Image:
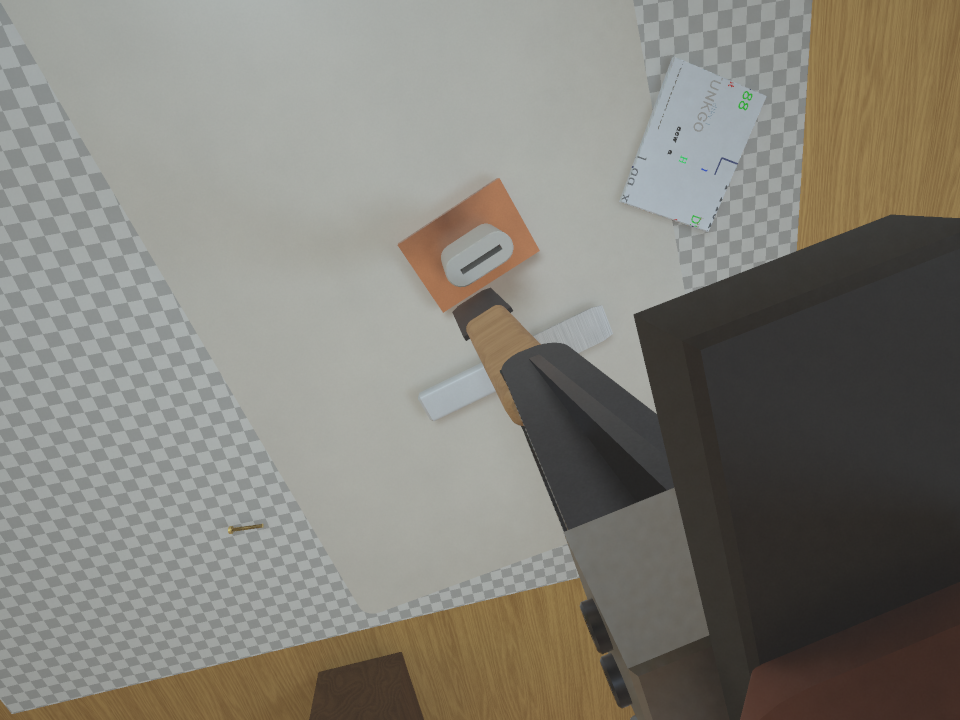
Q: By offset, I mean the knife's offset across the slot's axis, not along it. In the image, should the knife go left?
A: No
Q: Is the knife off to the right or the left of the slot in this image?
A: The left
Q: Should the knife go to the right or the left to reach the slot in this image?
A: The right
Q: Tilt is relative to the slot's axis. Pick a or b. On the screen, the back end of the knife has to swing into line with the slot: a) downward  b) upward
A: a
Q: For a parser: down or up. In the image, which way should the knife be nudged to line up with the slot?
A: up
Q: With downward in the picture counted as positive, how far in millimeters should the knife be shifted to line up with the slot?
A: -21.3 mm
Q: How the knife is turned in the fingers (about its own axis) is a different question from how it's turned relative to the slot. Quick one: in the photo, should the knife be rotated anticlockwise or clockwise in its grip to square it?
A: It should be rotated clockwise in its grip.
